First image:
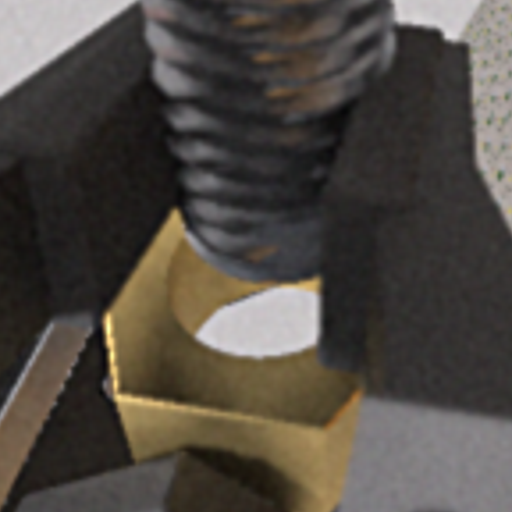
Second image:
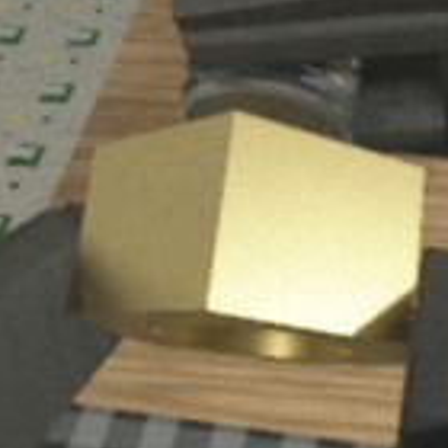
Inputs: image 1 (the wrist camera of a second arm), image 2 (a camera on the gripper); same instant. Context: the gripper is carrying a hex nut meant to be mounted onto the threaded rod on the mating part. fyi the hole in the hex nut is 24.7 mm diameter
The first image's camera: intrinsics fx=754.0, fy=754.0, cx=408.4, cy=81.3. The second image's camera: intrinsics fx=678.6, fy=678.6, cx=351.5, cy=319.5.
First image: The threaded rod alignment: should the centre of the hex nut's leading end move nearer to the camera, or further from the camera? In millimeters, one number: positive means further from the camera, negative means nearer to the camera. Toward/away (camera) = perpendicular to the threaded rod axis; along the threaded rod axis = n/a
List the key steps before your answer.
The first image: leading end at (270, 266), threaded rod at (283, 207)
The second image: leading end at (274, 190), threaded rod at (267, 133)
Let g be the gap along the axis, d the offset away from the first image's camera, and s the offset to the right in the first image
s ≈ -2.1 mm
In the first image it looks 7.0 mm out along the axis: 0.67 g - 0.74 d - 0.01 s = 7.0
In the second image it looks 2.0 mm across the axis (right is positive): -1.0 d - 0.07 s = 2.0
Solving: g = 8.4 mm, d = -1.9 mm
So: 1.9
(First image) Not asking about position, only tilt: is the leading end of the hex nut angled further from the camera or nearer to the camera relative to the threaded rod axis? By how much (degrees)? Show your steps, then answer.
Leading end at (270, 266)
20 mm back along its center line: (276, 359)
If it were straight, that would be at (277, 356)
The difference has a component of 2.7 px nearer to the camera
At about 6.48 px/mm, that's 2.7 / 6.48 = 0.4 mm
Its rear end leans asin(0.4 / 20) = 1° that way, so its leading end points further from the camera
So: further, 1°
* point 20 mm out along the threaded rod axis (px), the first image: (289, 307)
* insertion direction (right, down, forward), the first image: [0.07, -0.78, -0.62]
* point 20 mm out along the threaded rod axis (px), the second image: (245, 276)
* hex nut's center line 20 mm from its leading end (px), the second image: (255, 340)
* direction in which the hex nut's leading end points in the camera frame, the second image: [0.10, -0.98, 0.17]
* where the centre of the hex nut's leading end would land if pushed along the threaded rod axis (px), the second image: (282, 130)
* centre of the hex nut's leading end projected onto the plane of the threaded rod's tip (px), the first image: (266, 221)
